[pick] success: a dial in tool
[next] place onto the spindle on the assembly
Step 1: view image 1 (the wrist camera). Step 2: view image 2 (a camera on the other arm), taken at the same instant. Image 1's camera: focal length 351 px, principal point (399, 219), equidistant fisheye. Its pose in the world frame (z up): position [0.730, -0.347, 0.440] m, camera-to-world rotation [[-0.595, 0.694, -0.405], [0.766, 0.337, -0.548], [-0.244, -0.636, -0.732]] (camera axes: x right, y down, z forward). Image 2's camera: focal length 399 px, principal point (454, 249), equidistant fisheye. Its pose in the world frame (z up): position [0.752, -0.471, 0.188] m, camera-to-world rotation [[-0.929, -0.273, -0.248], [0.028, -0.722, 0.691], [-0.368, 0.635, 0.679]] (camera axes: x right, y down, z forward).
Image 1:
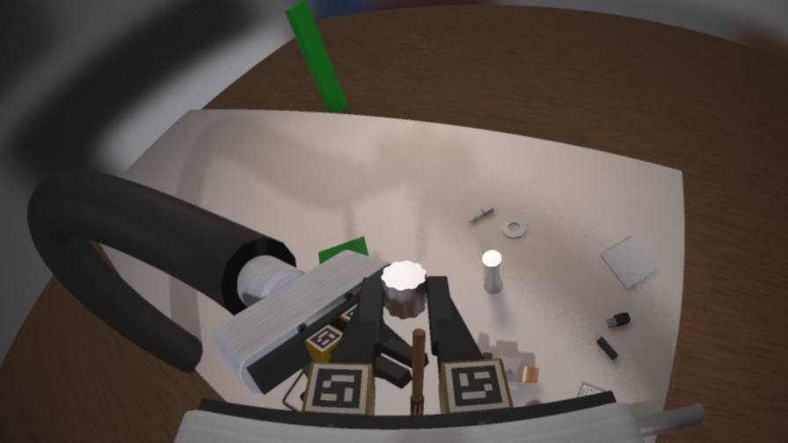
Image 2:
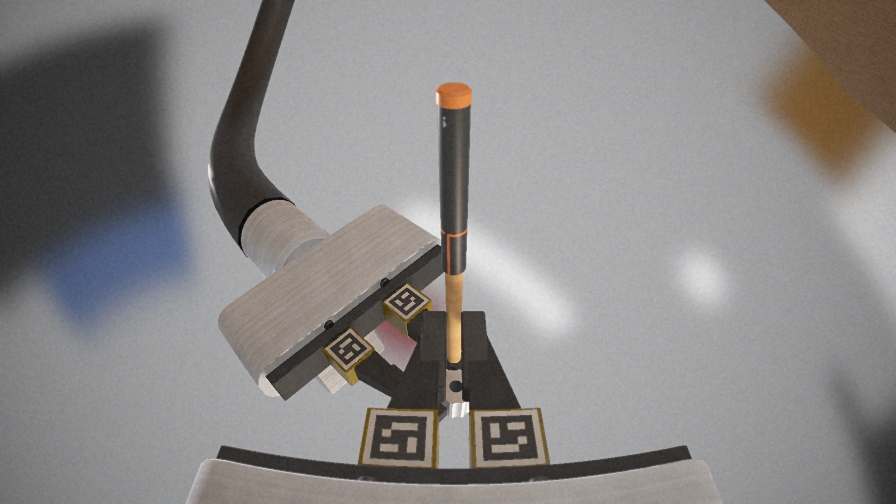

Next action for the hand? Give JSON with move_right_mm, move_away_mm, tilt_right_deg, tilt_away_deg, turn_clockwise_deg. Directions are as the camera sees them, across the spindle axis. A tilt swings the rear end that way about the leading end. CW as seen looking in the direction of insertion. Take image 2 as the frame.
{"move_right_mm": -0.9, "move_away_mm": 7.3, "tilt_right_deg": 2, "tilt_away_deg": 1, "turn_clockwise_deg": 0}
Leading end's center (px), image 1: (405, 304)
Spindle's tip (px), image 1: (419, 332)
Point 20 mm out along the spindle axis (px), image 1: (419, 295)
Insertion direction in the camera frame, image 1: [0.02, 0.85, 0.52]
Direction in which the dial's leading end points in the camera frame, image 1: [0.06, 0.85, 0.53]
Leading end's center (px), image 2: (456, 386)
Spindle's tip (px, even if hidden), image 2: (454, 358)
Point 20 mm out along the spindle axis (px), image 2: (454, 380)
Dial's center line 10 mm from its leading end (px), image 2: (455, 396)
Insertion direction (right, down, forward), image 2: [0.00, -0.71, -0.71]
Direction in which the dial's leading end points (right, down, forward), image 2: [0.03, -0.72, -0.69]
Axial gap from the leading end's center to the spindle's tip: 10 mm
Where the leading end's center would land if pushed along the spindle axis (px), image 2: (456, 374)
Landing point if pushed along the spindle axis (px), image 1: (406, 322)
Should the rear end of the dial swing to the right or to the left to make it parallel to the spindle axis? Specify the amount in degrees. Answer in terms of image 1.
Right, 1.9 degrees
